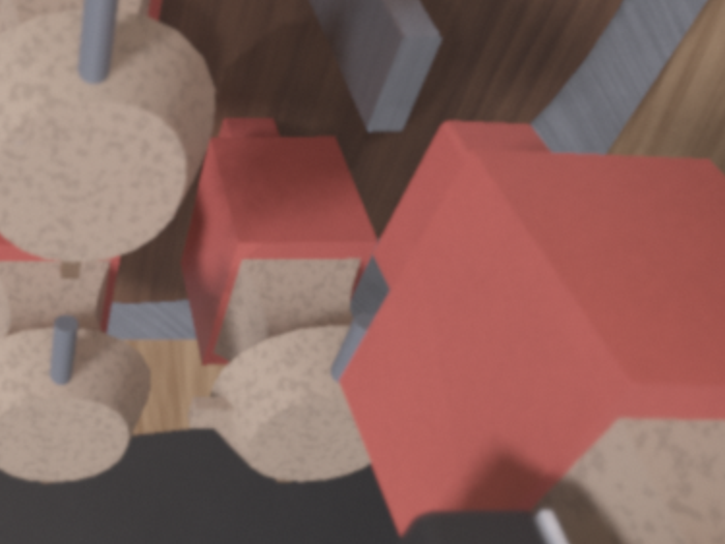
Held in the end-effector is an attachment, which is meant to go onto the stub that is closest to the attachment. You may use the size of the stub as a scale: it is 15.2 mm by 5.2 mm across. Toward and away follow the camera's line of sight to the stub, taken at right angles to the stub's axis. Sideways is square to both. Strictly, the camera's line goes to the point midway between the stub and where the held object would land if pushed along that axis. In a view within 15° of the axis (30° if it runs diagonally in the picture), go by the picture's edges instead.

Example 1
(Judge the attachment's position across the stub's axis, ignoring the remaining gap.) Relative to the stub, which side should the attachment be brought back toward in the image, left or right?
Right
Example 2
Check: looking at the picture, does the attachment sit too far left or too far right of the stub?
Too far left
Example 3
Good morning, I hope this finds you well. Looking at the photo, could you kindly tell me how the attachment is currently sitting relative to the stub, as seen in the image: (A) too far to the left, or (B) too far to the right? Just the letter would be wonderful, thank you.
A
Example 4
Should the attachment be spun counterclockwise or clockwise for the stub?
Counterclockwise
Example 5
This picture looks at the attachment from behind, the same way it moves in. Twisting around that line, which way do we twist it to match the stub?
Counterclockwise.
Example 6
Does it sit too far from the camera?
Yes.
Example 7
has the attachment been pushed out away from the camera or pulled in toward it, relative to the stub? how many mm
pushed out away from the camera, 1 mm
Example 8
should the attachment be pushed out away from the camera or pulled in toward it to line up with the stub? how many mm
pulled in toward the camera, 1 mm
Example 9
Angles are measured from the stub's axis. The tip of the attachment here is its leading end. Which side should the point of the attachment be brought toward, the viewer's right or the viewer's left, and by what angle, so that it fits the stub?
The viewer's right, 3°
